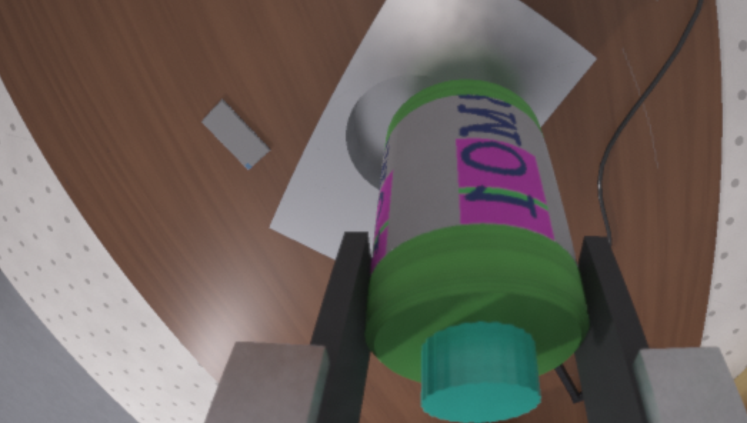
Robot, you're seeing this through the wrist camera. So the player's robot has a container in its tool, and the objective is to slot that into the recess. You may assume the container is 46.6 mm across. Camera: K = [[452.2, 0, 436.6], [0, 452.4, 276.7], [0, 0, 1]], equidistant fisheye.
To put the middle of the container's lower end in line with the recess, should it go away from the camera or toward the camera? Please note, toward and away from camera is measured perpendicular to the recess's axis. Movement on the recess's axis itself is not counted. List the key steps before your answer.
Leading end at [464, 143], recess at [413, 140]
Gap along the axis ≈ 18.4 mm
Pushed straight in, it lands at [463, 121]
Its miss has a component of 23.6 px toward the camera
Scale that way ≈ 2.69 px/mm
Offset = 23.6 / 2.69 = 8.8 mm
So: Away

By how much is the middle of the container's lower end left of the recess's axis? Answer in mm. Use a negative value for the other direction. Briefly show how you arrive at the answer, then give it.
Leading end at [464, 143], recess at [413, 140]
Gap along the axis ≈ 18.4 mm
Pushed straight in, it lands at [463, 121]
Its miss has a component of 47.6 px right
Scale that way ≈ 2.95 px/mm
Offset = 47.6 / 2.95 = 16.1 mm
So: -16.1

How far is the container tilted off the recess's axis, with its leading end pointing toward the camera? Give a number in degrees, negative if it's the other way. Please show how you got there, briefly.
Leading end at [464, 143]
50 mm back along its center line: [474, 279]
If it were straight, that would be at [467, 239]
The difference has a component of 43.2 px away from the camera
At about 3.66 px/mm, that's 43.2 / 3.66 = 11.8 mm
Its tail end leans asin(11.8 / 50) = 14° that way, so its leading end points toward the camera
So: +14

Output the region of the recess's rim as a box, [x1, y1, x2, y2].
[345, 75, 482, 199]

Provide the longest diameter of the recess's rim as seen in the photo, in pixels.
137 px

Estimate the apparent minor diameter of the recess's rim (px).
124 px

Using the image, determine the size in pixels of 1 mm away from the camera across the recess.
2.6

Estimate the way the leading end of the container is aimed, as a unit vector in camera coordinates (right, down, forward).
[-0.01, -0.81, 0.58]

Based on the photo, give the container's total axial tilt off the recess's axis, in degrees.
14°

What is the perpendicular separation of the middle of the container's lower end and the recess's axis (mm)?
18.3 mm
